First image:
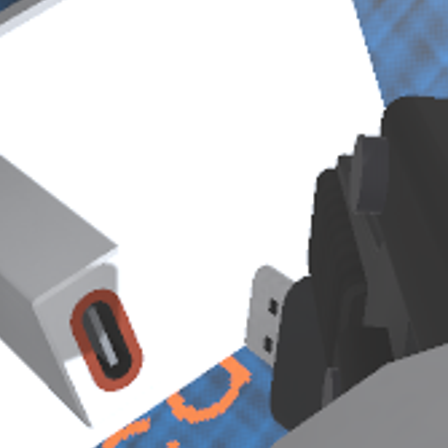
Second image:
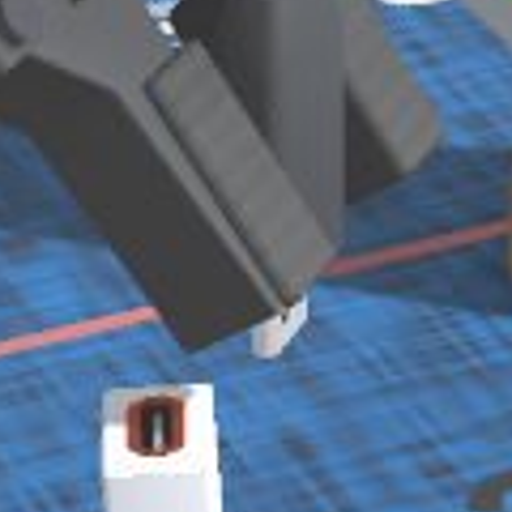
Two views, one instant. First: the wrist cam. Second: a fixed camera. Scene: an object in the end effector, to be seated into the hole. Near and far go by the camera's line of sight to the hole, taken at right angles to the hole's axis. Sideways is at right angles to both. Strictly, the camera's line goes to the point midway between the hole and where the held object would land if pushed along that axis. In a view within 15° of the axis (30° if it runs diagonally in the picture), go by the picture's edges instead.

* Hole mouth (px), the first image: [107, 340]
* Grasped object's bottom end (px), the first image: [257, 305]
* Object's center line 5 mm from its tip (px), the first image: [294, 332]
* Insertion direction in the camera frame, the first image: [-0.43, -0.27, 0.86]
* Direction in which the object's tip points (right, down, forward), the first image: [-0.50, -0.32, 0.80]
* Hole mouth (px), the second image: [156, 426]
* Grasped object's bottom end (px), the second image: [279, 335]
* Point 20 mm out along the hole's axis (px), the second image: [138, 227]
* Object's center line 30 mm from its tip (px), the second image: [277, 43]
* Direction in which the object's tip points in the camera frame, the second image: [-0.04, 0.84, 0.55]
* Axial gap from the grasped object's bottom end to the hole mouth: 8.1 mm
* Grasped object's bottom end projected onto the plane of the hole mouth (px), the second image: [285, 415]
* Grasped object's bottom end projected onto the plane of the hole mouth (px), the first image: [208, 269]
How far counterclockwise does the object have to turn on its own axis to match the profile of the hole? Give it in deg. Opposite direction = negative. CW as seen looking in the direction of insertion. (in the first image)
25
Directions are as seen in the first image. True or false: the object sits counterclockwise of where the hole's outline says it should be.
False.
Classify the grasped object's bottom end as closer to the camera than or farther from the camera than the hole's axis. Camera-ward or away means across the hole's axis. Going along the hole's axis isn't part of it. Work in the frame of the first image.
Farther
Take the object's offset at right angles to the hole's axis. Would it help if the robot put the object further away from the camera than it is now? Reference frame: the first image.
No
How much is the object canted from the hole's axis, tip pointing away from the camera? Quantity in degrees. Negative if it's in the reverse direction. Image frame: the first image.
-6
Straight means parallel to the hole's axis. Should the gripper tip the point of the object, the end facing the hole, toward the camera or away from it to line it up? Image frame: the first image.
Away from it
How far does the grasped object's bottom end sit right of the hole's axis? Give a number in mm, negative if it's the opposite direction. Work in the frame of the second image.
11.6
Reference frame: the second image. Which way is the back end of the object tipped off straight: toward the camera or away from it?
The back end is tipped toward the camera.
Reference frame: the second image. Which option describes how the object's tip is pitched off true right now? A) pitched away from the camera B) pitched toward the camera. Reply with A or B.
A
